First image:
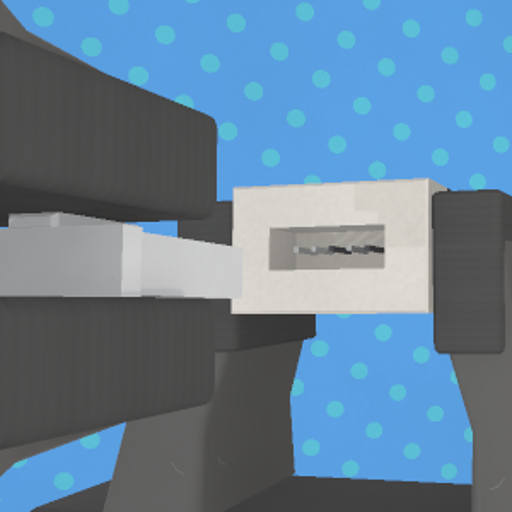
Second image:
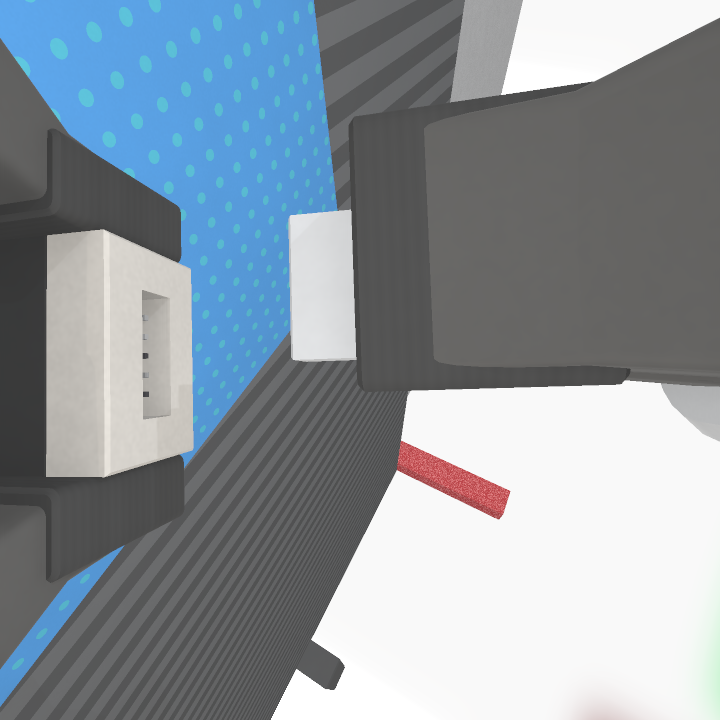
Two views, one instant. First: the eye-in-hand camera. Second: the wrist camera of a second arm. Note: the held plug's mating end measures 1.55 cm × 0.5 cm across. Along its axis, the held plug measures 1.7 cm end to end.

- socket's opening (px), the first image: (325, 247)
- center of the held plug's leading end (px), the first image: (175, 274)
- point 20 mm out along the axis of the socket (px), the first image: (231, 231)
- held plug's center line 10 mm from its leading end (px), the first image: (97, 268)
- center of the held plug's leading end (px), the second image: (296, 292)
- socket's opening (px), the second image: (157, 355)
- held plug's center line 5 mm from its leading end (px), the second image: (339, 289)
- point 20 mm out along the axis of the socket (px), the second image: (305, 348)
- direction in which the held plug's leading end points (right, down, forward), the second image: [-0.99, 0.04, 0.16]
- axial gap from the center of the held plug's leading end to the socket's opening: 0.0204 m
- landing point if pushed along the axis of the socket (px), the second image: (133, 303)
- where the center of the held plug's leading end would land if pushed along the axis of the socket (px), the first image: (282, 281)
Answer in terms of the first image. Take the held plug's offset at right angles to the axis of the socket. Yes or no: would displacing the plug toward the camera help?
Yes
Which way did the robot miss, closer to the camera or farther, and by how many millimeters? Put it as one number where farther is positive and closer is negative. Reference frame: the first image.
+5.5 mm
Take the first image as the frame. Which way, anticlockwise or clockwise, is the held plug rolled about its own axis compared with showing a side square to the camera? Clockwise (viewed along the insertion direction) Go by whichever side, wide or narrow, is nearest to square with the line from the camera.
anticlockwise
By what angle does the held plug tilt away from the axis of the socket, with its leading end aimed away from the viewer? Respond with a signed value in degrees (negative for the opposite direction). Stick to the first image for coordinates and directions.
0
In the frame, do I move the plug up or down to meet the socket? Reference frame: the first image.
up
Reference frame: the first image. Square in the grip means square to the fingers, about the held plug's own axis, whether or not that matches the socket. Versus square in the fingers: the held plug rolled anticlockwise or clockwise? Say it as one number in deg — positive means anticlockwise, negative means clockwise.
0
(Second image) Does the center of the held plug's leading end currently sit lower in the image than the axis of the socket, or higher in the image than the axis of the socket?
higher
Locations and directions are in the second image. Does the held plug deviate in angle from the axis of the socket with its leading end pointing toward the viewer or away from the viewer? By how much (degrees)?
1 degree toward
